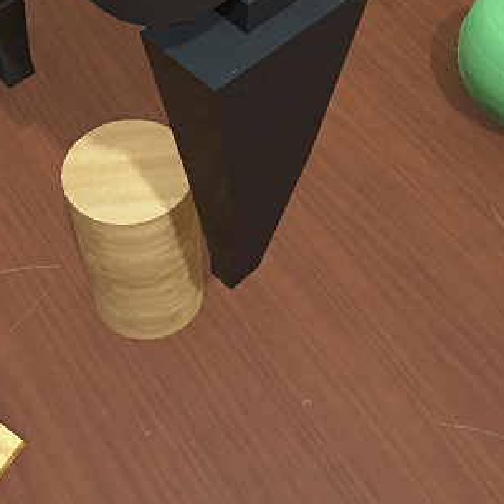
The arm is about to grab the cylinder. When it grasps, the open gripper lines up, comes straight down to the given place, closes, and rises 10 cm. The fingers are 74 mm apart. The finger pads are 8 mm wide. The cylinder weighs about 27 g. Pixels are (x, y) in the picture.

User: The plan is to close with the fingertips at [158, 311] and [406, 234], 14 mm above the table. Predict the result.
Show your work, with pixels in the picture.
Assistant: Way in: a finger hits the cylinder at [137, 223].
Answer: A finger hits the cylinder on the way in.
